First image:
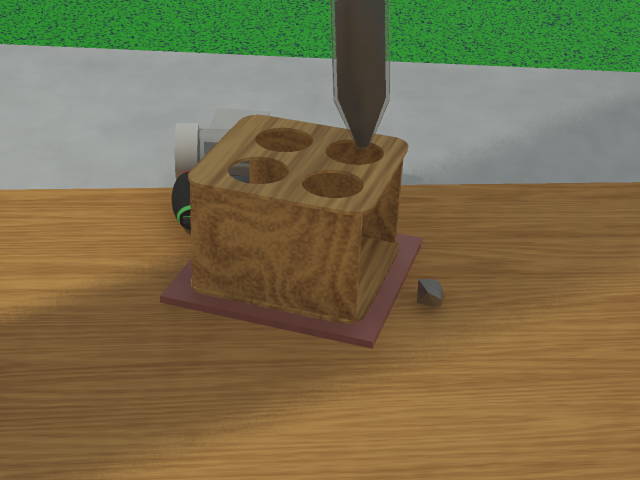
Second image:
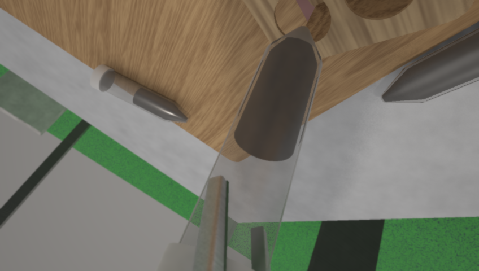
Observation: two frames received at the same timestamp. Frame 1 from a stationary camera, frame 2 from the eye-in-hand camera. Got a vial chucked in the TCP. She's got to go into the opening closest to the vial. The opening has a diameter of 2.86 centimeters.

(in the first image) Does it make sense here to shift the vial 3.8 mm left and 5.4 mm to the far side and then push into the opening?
Not yet. That move goes the wrong way. Tilt the vial's tail end 5° right and 3° to the near side, pivoting on its leading end. Move the vial 3.8 mm left and 5.4 mm to the near side. Then guide it straight in.
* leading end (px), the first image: [362, 146]
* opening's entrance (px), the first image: [354, 151]
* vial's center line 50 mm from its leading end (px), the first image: [360, 47]
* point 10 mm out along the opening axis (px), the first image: [355, 133]
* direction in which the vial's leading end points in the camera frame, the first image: [0.04, 0.89, 0.45]
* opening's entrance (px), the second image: [301, 19]
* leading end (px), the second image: [302, 31]
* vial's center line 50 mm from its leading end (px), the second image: [277, 102]
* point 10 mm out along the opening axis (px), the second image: [295, 31]
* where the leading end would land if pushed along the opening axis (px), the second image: [303, 31]
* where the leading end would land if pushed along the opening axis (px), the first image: [362, 147]
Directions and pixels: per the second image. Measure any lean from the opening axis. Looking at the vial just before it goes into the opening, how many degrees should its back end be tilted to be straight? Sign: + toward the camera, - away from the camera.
-3°
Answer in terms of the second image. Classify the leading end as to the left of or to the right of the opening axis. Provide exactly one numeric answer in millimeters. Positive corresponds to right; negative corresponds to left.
3.5
